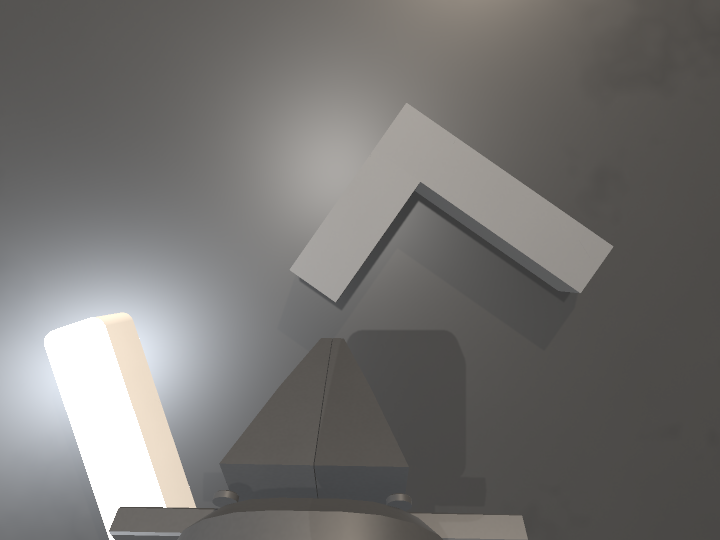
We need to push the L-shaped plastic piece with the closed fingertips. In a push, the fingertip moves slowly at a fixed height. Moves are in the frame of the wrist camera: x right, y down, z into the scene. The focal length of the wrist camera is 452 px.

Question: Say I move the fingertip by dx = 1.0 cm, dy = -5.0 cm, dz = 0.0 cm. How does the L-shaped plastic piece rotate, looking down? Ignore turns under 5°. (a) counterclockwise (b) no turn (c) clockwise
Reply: c

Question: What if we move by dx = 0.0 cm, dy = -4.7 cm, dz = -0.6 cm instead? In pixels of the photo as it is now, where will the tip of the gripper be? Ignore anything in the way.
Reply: [332, 203]

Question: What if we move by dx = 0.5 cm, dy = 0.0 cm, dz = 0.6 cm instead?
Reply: [350, 350]

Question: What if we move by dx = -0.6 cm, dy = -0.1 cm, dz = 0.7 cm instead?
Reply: [317, 347]

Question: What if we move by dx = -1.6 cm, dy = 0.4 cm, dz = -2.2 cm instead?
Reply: [270, 383]
